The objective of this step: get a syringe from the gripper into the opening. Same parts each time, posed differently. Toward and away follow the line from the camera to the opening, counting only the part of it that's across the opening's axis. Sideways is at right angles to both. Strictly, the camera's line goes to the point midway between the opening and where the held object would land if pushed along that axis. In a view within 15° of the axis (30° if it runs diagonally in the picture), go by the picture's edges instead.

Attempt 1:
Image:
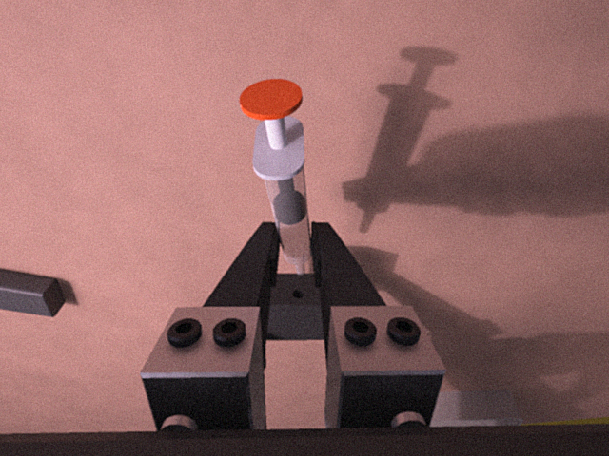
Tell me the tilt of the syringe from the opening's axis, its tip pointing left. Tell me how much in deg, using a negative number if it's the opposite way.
-5

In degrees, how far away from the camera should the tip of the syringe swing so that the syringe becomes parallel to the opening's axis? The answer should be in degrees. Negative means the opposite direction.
-13
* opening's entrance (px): (298, 293)
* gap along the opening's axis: 15.0 mm

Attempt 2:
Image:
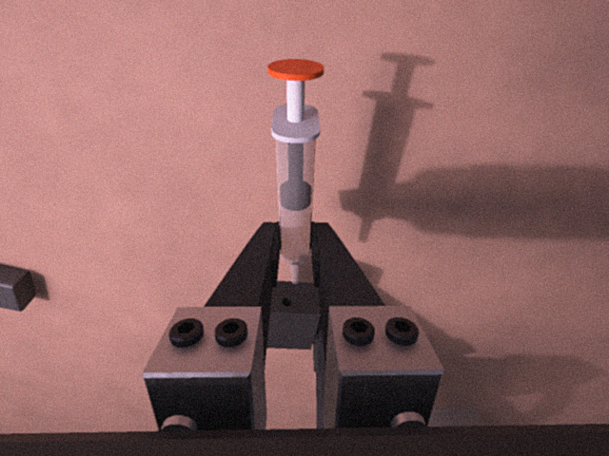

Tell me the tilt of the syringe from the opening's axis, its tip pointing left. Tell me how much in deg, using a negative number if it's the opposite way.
-6

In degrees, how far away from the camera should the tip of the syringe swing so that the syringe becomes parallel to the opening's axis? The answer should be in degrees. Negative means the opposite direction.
-3
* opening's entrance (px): (287, 301)
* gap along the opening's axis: 20.0 mm

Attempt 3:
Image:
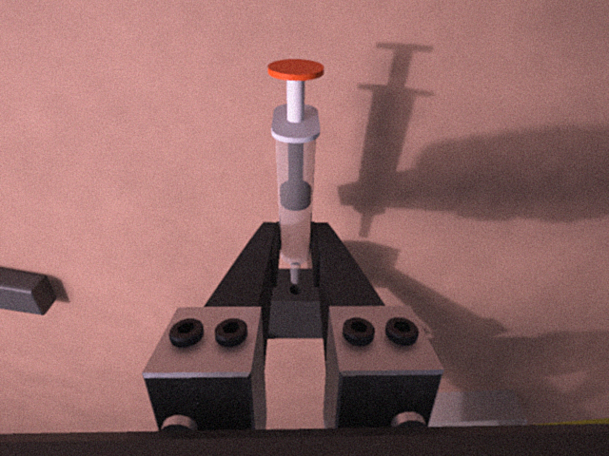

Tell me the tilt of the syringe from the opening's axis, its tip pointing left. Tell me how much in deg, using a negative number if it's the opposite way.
0

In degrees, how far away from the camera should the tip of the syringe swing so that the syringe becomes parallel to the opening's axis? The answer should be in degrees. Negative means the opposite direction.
0
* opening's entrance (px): (295, 289)
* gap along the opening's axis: 7.4 mm

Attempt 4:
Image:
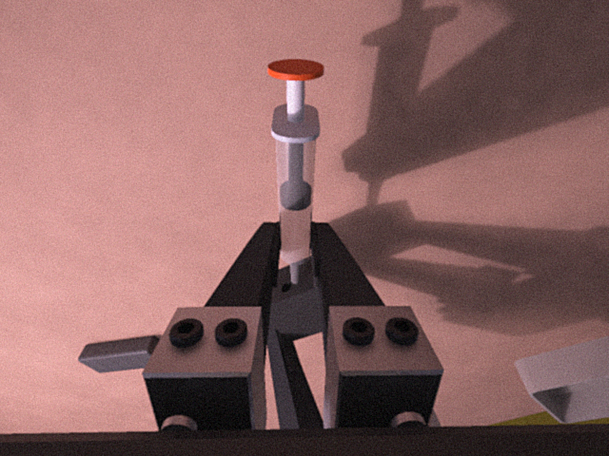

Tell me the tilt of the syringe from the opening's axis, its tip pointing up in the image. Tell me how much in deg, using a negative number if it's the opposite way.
-25

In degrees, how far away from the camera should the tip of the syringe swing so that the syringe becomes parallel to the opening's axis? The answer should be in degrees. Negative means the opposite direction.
-20
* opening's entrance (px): (286, 287)
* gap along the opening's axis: 1.6 mm

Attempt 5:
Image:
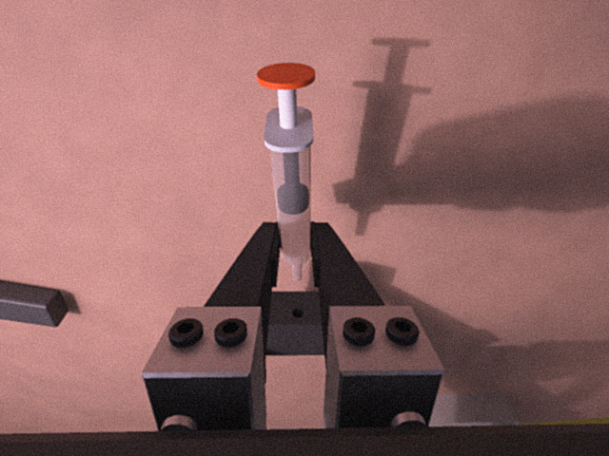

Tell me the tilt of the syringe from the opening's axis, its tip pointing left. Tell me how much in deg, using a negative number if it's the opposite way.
-2

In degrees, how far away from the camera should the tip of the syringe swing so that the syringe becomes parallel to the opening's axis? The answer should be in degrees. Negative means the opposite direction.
-2
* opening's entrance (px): (297, 312)
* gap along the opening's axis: 25.1 mm

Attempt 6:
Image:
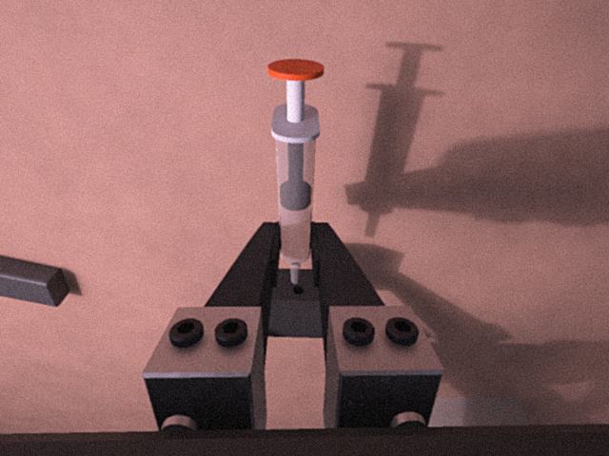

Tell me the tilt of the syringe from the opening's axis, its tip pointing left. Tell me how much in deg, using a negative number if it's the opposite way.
0

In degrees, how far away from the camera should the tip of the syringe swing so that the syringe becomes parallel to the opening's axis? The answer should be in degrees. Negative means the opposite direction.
0
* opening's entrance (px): (298, 289)
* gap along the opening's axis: 10.5 mm

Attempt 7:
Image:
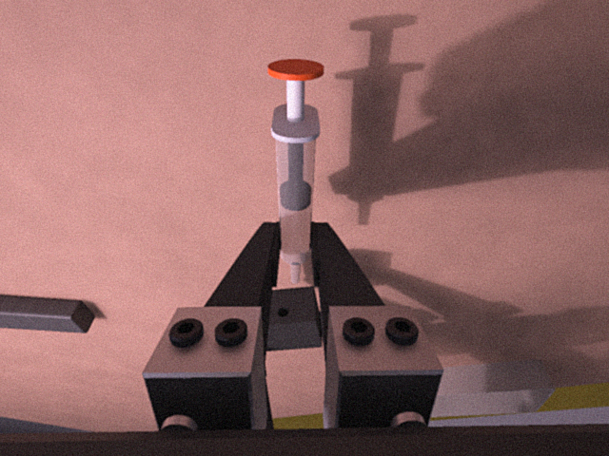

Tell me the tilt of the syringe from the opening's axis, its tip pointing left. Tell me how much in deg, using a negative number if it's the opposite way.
11

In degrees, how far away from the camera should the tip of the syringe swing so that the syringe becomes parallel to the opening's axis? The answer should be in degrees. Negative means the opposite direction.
3
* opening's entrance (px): (283, 311)
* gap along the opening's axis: 23.1 mm

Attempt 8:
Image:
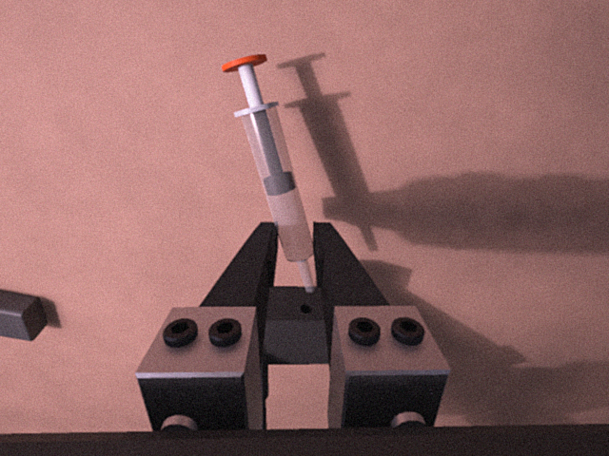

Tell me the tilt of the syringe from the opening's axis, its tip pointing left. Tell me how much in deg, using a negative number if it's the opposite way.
-16

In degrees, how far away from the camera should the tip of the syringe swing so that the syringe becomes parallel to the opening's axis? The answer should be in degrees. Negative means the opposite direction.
13
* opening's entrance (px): (306, 308)
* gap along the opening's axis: 10.2 mm
